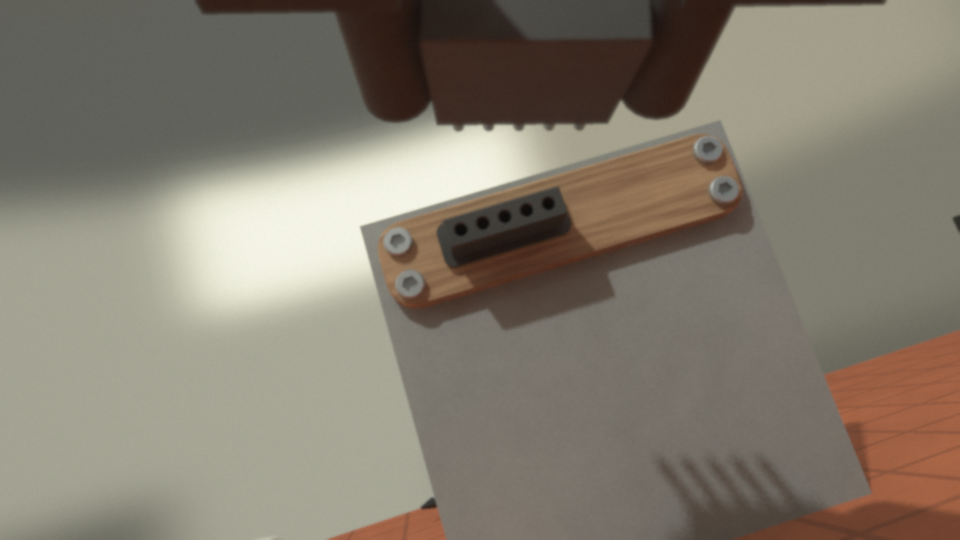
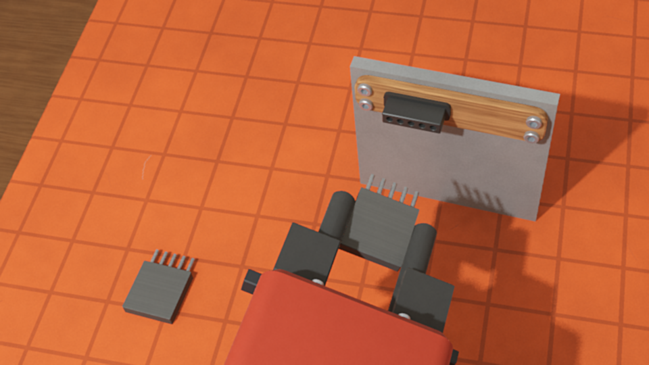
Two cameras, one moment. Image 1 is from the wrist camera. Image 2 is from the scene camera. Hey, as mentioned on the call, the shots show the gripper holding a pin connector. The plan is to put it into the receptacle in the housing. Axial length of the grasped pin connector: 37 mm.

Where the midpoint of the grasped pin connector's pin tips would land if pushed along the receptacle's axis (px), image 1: [510, 193]
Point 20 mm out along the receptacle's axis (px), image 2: [399, 158]
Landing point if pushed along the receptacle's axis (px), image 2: [416, 118]
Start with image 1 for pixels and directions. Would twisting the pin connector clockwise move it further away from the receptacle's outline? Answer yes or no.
Yes
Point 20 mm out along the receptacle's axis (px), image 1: [508, 187]
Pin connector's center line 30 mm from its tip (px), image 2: [374, 244]
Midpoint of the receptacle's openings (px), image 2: [411, 123]
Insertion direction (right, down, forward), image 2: [0.31, -0.79, 0.52]
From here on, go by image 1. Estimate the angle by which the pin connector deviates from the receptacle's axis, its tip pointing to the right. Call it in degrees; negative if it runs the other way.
-1
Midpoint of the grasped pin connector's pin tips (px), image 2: [394, 183]
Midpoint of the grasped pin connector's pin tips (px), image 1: [518, 125]
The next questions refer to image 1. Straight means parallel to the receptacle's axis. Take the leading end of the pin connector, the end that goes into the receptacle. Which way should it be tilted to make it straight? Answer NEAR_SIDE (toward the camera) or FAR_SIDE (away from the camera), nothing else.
NEAR_SIDE
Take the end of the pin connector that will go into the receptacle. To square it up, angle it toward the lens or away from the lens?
Toward the lens
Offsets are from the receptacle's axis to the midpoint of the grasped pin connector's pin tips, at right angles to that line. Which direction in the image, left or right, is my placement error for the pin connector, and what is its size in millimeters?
Right, 0.6 mm
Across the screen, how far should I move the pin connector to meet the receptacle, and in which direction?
0.6 mm to the left
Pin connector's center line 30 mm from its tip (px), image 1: [531, 43]
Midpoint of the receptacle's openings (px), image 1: [505, 216]
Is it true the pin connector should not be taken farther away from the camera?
Yes
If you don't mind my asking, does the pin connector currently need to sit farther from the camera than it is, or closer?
closer
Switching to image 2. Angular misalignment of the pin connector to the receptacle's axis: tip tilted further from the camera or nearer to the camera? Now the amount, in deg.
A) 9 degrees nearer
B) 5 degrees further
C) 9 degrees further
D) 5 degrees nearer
D
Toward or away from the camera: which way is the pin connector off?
Toward the camera
